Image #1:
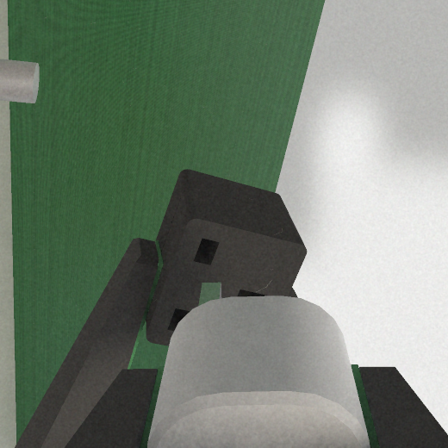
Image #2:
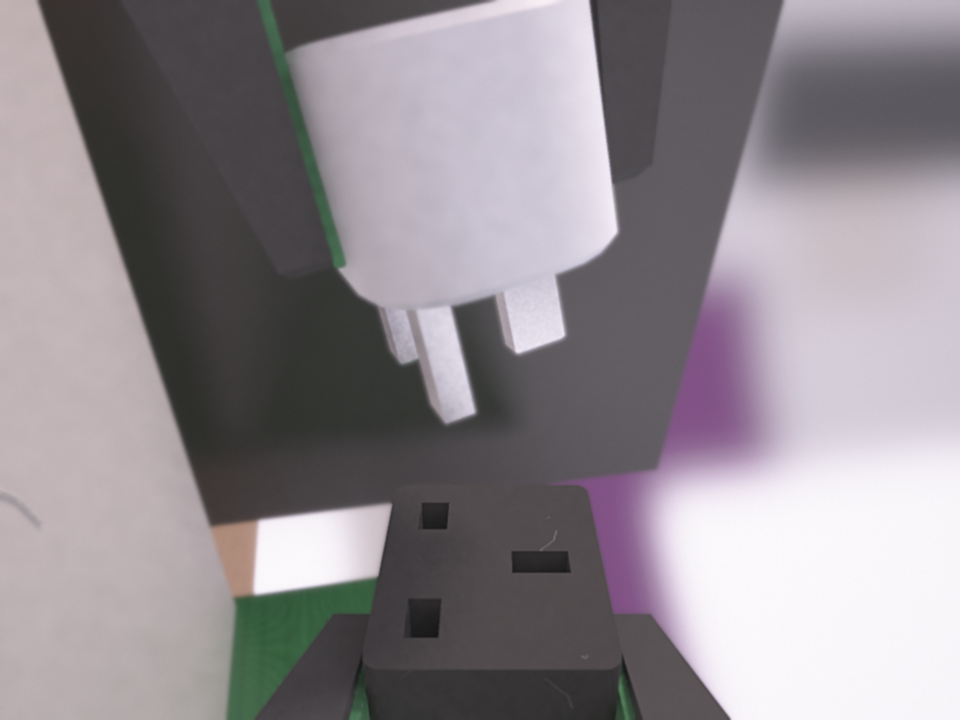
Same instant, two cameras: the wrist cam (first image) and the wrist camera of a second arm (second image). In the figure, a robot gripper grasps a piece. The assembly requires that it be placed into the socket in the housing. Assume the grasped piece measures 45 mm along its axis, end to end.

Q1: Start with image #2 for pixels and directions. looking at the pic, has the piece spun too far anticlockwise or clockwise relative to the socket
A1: anticlockwise

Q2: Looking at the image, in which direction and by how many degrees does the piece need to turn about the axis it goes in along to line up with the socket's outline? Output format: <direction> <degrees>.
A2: clockwise 22

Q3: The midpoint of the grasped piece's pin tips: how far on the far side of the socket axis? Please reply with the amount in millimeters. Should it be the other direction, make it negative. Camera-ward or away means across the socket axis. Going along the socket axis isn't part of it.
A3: 9.3

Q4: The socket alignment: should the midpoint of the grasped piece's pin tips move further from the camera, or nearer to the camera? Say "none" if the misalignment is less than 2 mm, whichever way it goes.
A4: Nearer

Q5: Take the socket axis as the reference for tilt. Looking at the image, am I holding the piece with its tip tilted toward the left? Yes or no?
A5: No

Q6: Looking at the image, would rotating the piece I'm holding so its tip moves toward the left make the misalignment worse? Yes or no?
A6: No

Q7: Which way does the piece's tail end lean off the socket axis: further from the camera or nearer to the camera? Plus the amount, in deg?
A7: Further, 1 degree
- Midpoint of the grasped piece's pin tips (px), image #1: (257, 338)
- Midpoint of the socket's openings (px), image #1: (226, 294)
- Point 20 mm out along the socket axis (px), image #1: (237, 343)
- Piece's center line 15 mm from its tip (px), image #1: (258, 383)
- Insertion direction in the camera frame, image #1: [-0.17, -0.34, 0.92]
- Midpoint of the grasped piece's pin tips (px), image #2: (489, 359)
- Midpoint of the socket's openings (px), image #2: (491, 561)
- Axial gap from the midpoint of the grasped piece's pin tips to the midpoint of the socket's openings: 29.8 mm
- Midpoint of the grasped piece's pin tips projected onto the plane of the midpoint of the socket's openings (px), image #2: (490, 522)
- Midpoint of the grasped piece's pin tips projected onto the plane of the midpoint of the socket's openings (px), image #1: (237, 265)

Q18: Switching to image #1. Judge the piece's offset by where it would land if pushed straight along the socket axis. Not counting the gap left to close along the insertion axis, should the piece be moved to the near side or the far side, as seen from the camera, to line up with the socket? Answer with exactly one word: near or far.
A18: far

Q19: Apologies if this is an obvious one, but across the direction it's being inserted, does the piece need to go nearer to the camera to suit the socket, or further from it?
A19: further
